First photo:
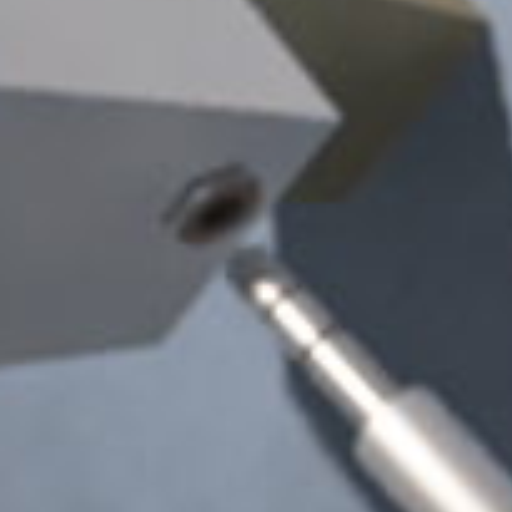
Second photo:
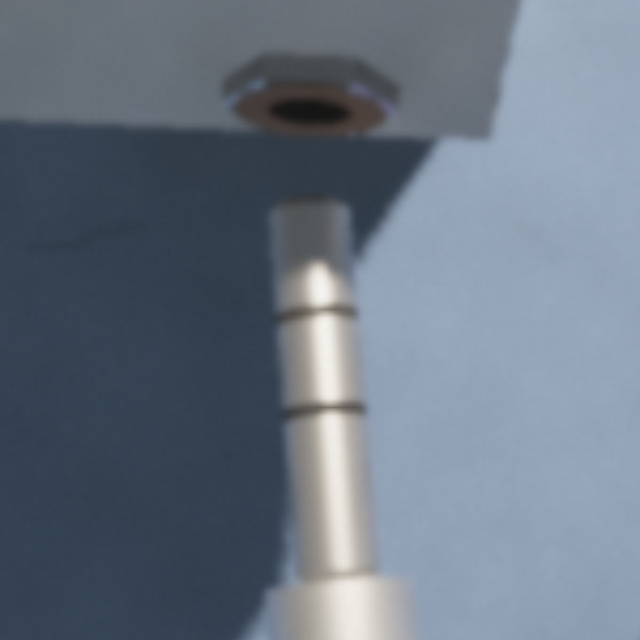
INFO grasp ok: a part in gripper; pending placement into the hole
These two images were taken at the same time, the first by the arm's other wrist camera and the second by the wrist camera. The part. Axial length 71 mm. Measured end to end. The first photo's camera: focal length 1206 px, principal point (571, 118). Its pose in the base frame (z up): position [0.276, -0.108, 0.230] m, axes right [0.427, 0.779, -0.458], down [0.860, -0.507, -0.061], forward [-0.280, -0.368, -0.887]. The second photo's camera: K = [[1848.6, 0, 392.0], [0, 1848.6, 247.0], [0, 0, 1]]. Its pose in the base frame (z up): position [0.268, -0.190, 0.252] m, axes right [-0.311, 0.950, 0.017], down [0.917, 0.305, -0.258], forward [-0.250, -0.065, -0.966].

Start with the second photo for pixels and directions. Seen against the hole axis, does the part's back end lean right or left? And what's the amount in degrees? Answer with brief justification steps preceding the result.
Tip at (308, 201)
30 mm back along its center line: (338, 585)
If it were straight, that would be at (287, 586)
The difference has a component of 50.9 px right
At about 13.36 px/mm, that's 50.9 / 13.36 = 3.8 mm
Its back end leans asin(3.8 / 30) = 7° that way, so its tip points left
=> 7° right
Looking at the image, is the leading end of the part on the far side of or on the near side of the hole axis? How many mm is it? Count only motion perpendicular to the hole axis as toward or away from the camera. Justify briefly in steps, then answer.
The second photo: tip at (308, 201), hole at (310, 111)
The first photo: tip at (240, 259), hole at (220, 213)
Let g be the gap along the axis, d the offset away from the second photo's camera, and s the offset to the right in the second photo
s ≈ 0.2 mm
In the second photo it looks 7.1 mm out along the axis: 0.95 g + 0.33 d = 7.1
In the first photo it looks -1.2 mm across the axis (right is positive): 0.53 d + 0.85 s = -1.2
Solving: g = 8.4 mm, d = -2.6 mm
=> 2.6 mm to the near side
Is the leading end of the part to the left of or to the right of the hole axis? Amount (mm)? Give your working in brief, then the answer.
Tip at (308, 201), hole at (310, 111)
Gap along the axis ≈ 8.4 mm
Pushed straight in, it lands at (313, 100)
Its miss has a component of 3.0 px right
Scale that way ≈ 12.39 px/mm
Offset = 3.0 / 12.39 = 0.2 mm
=> 0.2 mm right
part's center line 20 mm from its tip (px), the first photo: (339, 365)
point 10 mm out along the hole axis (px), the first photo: (260, 268)
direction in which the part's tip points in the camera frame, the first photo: [-0.71, -0.59, 0.39]
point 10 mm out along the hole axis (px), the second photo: (303, 229)
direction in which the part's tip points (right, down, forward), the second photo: [-0.09, -0.97, 0.24]
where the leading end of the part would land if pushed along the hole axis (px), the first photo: (207, 211)
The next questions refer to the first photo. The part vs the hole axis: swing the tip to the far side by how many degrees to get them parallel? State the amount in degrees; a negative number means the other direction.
-3
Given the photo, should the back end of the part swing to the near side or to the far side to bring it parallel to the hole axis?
far side
